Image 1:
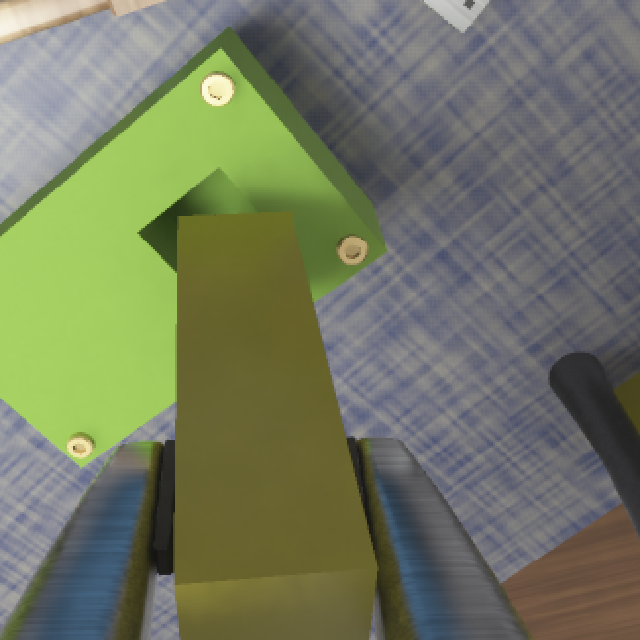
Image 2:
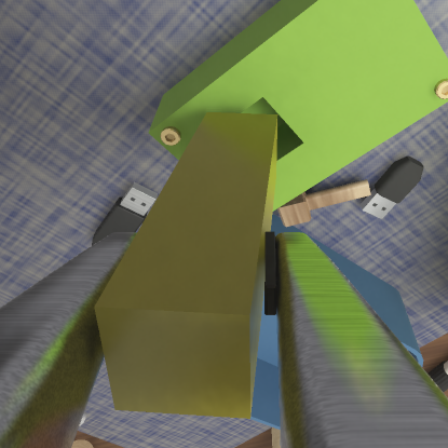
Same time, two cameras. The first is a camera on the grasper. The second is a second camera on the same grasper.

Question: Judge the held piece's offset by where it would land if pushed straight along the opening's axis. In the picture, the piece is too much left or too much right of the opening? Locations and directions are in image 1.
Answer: Too much right
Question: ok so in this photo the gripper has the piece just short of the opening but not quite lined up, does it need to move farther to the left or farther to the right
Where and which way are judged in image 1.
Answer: farther to the left
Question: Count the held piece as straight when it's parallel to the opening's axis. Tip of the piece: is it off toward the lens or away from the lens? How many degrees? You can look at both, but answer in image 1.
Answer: Toward the lens, 7°
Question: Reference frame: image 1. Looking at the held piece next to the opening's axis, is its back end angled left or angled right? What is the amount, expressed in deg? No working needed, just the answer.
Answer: 7 degrees right
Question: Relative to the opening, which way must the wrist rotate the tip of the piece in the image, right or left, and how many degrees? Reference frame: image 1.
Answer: Right, 7 degrees
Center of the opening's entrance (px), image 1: (213, 239)
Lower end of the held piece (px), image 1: (236, 262)
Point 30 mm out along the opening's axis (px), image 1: (201, 303)
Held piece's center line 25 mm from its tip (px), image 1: (244, 334)
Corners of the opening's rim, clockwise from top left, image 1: (137, 232), (219, 166), (289, 247), (208, 307)
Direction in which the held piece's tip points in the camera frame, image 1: [-0.10, -0.55, 0.83]
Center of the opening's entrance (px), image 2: (257, 139)
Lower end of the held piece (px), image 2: (242, 145)
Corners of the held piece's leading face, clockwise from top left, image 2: (206, 112), (277, 114), (276, 177), (210, 174)
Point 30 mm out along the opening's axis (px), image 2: (259, 192)
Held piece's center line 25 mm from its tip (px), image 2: (231, 182)
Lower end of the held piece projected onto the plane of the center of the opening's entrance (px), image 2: (243, 134)
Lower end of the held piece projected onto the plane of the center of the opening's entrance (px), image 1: (237, 248)
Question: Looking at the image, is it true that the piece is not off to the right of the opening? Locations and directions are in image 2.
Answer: Yes
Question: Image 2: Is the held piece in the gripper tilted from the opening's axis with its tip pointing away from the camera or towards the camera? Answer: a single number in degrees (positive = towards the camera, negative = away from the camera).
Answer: -8
